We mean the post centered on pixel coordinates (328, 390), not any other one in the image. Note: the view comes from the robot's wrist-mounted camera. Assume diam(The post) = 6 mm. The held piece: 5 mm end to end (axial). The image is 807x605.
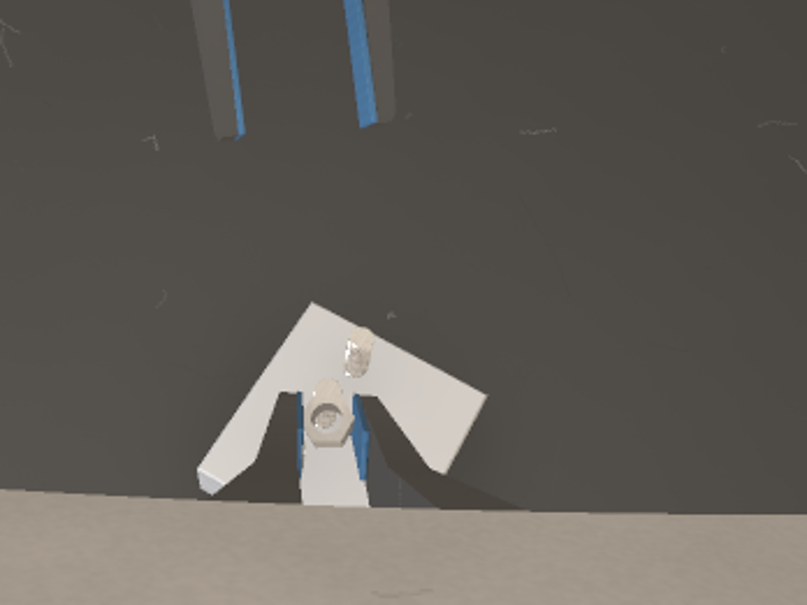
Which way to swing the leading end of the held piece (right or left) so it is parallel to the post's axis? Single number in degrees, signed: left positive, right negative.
8
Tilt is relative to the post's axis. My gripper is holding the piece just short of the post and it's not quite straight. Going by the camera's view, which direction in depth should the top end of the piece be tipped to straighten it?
Away from the camera
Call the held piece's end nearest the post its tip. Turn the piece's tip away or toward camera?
toward
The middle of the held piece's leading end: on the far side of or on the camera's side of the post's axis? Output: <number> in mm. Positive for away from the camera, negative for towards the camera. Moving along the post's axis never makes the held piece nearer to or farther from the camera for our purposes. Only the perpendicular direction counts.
-11.4
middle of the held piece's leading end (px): (329, 425)
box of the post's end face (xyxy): [315, 378, 341, 402]
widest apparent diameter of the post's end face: 27 px
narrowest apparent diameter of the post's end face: 24 px
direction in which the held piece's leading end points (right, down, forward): [0.16, 0.27, 0.95]
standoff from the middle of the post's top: 7.4 mm
